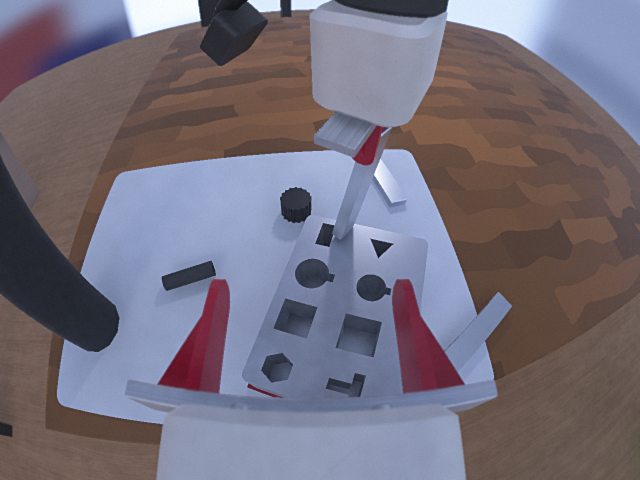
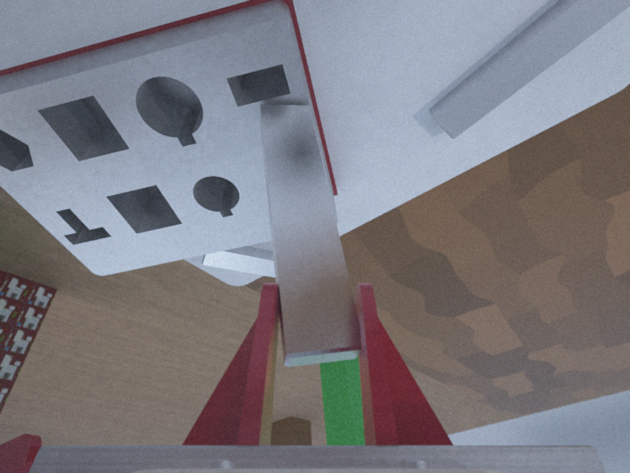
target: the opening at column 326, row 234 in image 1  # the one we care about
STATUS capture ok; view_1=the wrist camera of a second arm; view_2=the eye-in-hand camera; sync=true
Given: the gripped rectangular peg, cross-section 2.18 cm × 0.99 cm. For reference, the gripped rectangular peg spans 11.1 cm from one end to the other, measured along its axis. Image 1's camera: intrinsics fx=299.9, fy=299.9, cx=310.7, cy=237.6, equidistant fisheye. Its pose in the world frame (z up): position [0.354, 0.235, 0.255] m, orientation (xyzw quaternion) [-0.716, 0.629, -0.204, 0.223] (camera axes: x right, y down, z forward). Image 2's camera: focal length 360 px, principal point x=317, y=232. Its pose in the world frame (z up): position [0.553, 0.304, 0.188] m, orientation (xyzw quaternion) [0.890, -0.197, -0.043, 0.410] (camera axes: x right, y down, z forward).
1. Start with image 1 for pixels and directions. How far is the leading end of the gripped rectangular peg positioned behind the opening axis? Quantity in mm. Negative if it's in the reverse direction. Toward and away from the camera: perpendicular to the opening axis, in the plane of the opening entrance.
+3.4
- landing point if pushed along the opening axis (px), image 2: x=284, y=111
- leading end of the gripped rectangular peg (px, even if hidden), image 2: x=284, y=113
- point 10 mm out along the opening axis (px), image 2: x=258, y=96
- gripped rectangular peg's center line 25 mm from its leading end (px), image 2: x=290, y=150
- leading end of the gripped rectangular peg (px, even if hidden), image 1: x=342, y=230

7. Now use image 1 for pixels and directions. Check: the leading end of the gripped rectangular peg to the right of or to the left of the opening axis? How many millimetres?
right, 15.1 mm

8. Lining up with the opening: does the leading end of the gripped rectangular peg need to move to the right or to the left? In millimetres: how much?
left, 15.1 mm
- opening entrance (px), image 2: x=259, y=86

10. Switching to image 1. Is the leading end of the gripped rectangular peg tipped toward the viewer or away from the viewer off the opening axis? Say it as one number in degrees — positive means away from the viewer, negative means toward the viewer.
0

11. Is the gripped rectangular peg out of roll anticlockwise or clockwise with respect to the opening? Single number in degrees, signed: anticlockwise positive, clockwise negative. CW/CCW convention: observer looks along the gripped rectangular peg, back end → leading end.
-19

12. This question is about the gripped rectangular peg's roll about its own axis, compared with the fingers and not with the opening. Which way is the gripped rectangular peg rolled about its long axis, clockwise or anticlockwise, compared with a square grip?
clockwise
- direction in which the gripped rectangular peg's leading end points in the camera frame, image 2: [-0.15, -0.81, 0.57]
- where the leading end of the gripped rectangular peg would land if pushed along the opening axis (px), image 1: x=342, y=231

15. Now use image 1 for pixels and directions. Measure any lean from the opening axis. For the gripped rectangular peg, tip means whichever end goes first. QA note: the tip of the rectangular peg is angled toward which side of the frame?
Left

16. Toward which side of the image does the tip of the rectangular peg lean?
Left
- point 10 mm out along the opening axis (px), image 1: x=325, y=227
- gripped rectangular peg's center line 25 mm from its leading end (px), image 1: x=349, y=212

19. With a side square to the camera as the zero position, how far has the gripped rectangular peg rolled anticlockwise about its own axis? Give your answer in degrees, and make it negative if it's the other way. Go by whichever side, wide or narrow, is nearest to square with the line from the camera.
-17

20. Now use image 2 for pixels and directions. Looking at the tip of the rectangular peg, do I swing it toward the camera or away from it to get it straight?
Away

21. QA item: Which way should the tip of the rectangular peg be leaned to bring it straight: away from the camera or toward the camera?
The tip should be leaned 10° away from the camera.

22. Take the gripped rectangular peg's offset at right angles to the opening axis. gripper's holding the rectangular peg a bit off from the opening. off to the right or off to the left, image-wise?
to the right
